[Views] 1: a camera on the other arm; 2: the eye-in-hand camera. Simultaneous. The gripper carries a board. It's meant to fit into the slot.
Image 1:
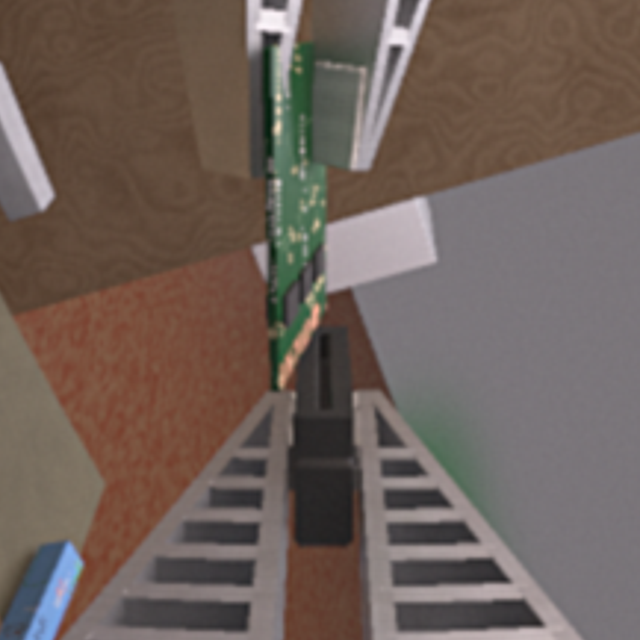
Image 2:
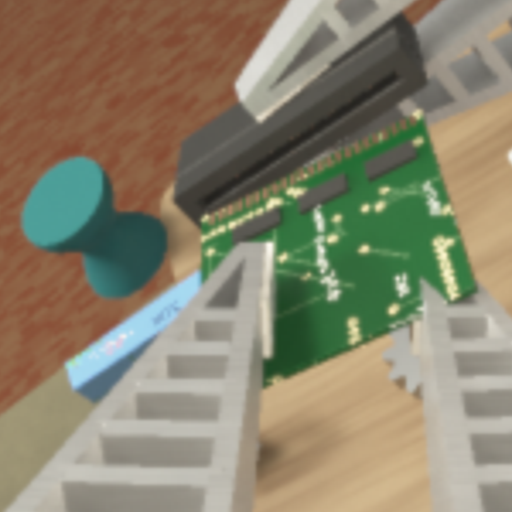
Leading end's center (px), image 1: [301, 344]
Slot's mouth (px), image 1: [324, 364]
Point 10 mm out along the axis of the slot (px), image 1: [324, 313]
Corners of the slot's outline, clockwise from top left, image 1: [319, 330], [329, 330], [330, 409], [317, 409]
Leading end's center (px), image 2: [310, 168]
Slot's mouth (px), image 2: [296, 144]
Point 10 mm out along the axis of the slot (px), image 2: [296, 172]
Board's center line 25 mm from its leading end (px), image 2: [320, 242]
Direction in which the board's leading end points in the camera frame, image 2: [-0.06, -0.45, 0.89]
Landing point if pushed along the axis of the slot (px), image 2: [310, 157]
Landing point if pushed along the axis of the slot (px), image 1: [301, 365]

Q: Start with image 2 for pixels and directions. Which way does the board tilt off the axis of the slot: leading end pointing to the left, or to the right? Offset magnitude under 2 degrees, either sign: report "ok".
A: Left

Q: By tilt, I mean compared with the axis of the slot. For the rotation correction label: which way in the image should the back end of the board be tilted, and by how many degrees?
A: Left, 3°

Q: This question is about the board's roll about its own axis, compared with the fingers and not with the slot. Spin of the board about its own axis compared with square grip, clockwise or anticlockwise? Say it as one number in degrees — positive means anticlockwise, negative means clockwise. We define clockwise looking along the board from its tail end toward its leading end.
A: 27

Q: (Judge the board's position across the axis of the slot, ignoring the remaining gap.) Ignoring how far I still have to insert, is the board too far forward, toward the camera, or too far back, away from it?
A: It's too far back.

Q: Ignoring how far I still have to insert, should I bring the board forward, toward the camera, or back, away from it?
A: I should bring it forward.

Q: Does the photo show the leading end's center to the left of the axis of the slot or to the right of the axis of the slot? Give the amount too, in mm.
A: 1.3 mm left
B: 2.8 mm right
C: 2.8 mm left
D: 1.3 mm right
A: B

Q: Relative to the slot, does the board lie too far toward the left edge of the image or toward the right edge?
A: It lies too far toward the right edge.

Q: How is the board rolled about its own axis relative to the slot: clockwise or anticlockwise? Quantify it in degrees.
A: Clockwise, 9 degrees

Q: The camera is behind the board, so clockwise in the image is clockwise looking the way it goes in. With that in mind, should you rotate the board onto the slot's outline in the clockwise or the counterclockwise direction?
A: Rotate it in the counterclockwise direction.

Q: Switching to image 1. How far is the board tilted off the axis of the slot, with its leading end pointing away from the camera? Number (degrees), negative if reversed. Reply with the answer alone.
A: 3

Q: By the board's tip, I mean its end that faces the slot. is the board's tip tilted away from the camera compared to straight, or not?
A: yes

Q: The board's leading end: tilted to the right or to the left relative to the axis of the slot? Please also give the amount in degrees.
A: Right, 1 degree
